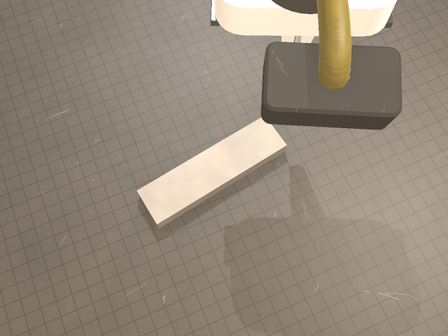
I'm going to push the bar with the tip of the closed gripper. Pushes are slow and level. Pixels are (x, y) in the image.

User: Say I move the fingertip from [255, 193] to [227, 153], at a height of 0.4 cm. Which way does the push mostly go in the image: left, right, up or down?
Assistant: up

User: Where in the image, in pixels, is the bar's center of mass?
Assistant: [213, 170]

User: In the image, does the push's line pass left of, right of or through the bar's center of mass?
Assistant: Right of it

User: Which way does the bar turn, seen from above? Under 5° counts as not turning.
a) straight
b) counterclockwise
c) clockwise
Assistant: b
